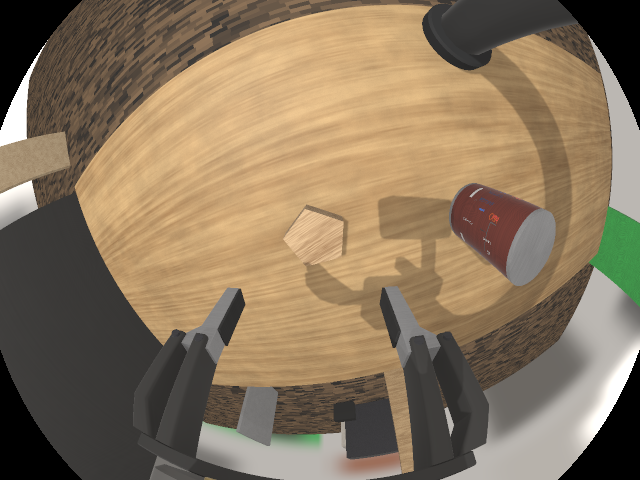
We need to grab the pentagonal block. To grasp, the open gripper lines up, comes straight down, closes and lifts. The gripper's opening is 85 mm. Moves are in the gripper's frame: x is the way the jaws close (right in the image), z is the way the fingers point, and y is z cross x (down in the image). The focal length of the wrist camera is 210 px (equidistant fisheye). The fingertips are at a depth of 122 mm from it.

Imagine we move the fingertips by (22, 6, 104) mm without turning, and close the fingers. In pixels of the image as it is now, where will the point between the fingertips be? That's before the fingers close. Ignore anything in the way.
(337, 237)

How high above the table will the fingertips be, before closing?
14 mm

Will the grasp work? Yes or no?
No
